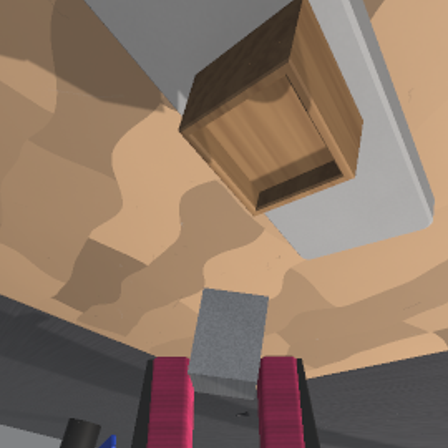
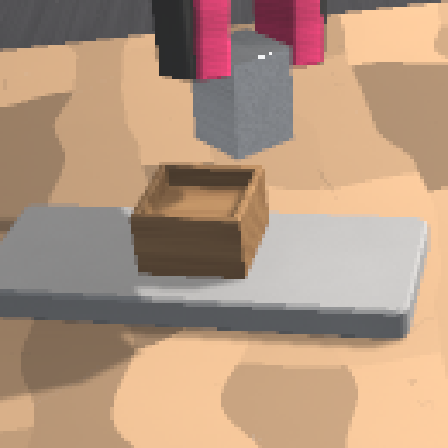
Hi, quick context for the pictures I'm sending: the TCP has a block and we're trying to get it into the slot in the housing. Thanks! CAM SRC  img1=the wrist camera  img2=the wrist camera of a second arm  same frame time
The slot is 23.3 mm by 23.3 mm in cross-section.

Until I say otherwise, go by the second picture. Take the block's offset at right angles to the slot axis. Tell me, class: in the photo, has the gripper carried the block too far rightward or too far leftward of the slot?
It has carried it too far rightward.
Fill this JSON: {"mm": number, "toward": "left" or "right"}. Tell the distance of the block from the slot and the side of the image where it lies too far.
{"mm": 12, "toward": "right"}
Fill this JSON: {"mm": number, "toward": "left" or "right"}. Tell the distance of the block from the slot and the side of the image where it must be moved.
{"mm": 12, "toward": "left"}
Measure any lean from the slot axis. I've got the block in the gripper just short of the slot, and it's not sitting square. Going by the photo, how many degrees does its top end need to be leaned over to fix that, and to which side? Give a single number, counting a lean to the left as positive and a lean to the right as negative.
3°
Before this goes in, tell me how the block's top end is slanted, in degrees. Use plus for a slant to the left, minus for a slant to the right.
-3°
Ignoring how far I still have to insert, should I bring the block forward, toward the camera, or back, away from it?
I should bring it back.
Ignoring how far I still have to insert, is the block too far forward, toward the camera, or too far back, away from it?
It's too far forward.
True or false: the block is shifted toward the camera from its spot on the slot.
True
